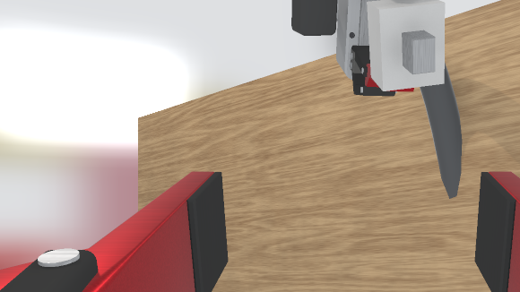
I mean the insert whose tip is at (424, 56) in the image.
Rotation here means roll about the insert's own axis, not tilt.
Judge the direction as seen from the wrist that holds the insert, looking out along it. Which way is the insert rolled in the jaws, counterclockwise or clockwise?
Clockwise

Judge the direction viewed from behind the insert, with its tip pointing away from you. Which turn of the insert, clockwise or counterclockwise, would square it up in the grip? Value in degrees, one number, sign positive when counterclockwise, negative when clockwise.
8

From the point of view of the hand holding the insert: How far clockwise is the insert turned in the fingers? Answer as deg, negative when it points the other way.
8

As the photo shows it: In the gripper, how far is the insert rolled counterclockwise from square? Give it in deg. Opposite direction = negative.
8
